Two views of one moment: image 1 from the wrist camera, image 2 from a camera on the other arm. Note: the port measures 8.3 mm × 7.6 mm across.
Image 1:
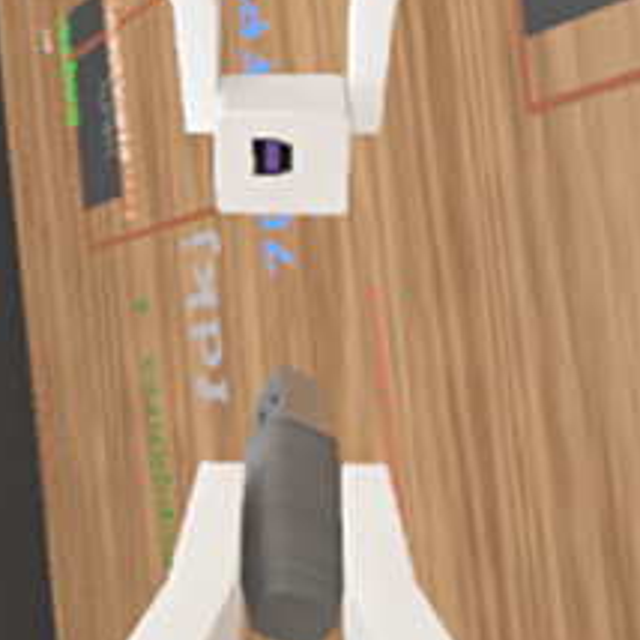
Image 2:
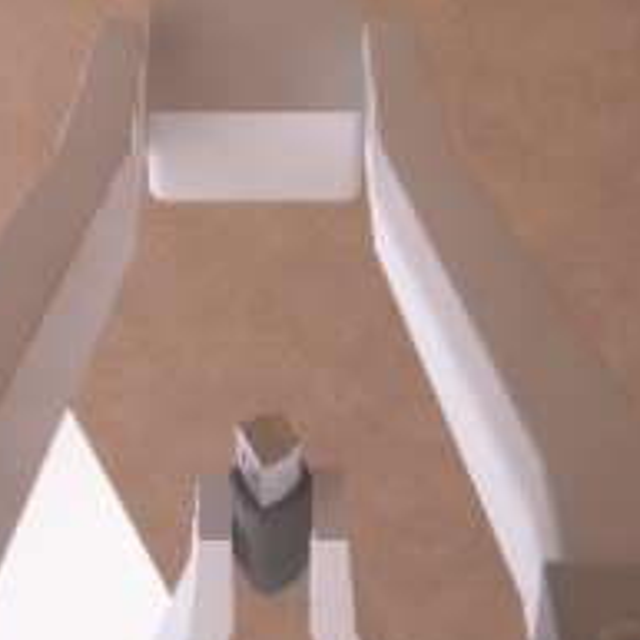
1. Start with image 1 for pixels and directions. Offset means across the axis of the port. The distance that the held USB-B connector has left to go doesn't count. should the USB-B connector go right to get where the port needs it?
no

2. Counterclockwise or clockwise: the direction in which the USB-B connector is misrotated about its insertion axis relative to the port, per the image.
clockwise

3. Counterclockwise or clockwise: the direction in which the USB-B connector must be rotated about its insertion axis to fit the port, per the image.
counterclockwise
